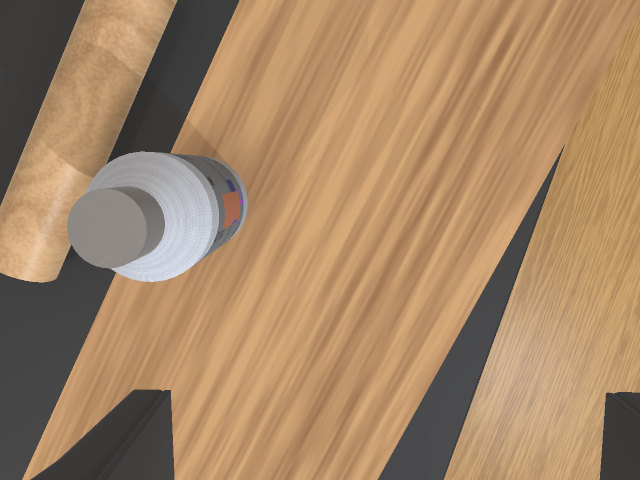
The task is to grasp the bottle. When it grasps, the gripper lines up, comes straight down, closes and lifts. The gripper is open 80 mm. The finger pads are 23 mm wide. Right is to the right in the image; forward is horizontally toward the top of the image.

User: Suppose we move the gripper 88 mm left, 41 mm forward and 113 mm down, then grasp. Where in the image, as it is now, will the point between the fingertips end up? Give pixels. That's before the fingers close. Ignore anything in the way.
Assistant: (131, 197)

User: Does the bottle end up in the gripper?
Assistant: Yes.
